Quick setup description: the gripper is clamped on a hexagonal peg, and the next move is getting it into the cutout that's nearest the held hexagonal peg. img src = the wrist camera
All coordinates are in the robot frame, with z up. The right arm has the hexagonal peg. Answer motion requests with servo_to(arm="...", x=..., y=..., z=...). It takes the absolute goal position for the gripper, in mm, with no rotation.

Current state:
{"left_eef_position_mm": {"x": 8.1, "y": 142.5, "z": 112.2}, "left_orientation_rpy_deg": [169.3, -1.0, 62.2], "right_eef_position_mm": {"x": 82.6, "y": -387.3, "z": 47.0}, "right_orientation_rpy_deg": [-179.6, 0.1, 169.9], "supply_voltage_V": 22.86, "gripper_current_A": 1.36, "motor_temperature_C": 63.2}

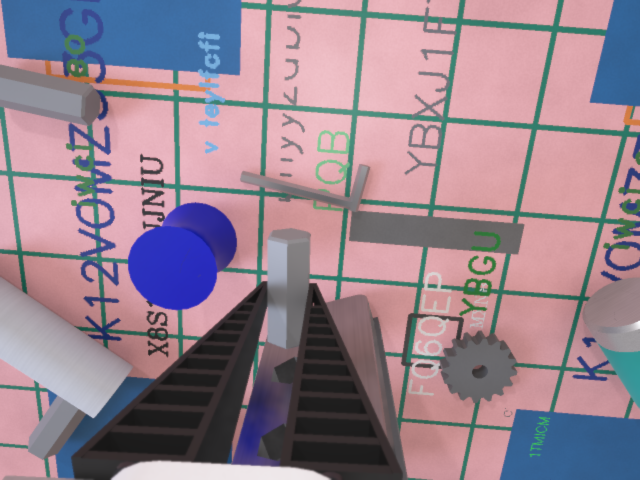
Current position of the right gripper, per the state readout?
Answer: {"x": 82.6, "y": -387.3, "z": 47.0}

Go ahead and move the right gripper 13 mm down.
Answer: servo_to(arm="right", x=82.6, y=-387.3, z=34.0)
